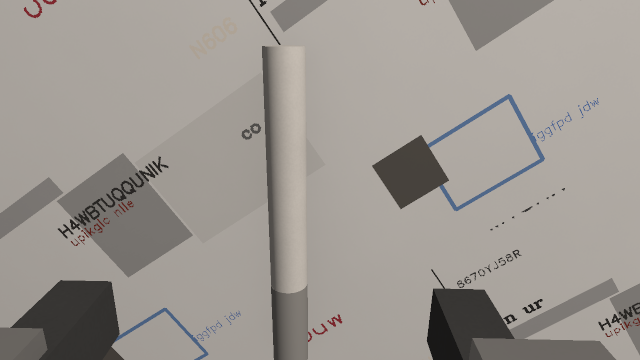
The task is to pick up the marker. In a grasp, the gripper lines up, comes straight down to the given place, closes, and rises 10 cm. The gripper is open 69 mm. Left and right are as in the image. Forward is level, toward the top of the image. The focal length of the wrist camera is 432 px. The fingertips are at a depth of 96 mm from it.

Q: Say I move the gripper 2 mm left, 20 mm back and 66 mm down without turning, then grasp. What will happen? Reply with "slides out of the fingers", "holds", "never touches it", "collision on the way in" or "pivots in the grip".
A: never touches it

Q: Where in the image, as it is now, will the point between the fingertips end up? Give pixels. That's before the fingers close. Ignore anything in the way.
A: (289, 247)

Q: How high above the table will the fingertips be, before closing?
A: 26 mm

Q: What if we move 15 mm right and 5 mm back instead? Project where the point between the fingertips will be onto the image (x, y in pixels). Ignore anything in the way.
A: (341, 326)

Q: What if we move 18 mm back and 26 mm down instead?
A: (285, 307)
